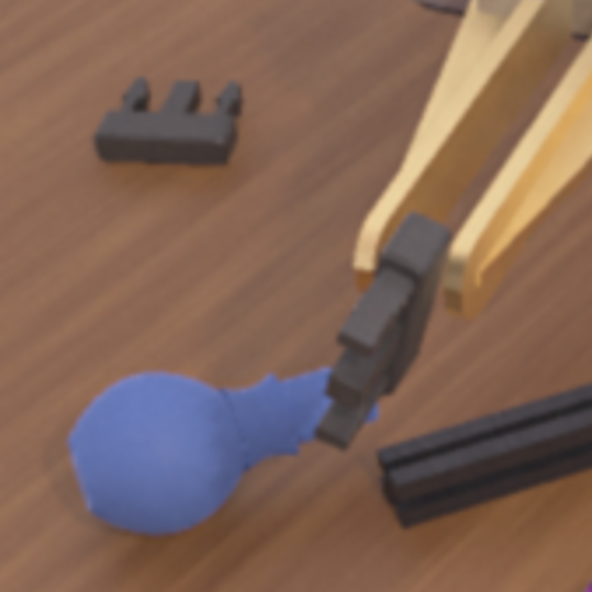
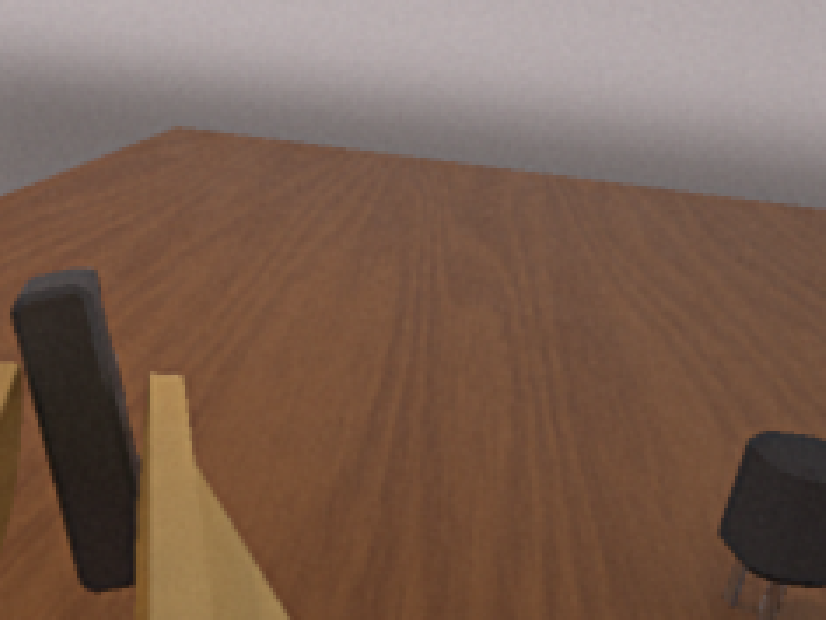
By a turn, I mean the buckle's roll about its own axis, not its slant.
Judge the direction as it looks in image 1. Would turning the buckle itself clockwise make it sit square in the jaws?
No
